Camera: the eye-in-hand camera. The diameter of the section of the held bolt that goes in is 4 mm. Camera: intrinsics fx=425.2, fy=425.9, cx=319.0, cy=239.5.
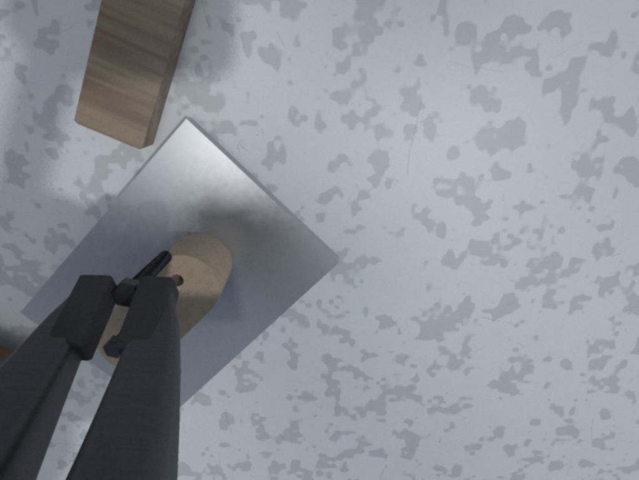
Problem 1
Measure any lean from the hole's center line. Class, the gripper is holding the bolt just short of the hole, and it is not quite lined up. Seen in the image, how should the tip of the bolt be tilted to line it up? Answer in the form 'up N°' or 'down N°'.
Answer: up 3°
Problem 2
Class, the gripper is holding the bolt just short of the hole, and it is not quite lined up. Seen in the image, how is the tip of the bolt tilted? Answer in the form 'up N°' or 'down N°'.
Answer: down 3°
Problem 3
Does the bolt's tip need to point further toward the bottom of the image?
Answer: No
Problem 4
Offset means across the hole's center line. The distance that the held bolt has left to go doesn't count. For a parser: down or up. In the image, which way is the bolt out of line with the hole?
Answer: up
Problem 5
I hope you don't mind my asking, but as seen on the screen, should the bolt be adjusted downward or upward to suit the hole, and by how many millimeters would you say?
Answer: Downward, 11.7 mm
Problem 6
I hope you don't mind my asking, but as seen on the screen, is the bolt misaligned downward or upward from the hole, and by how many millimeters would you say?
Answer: Upward, 11.7 mm
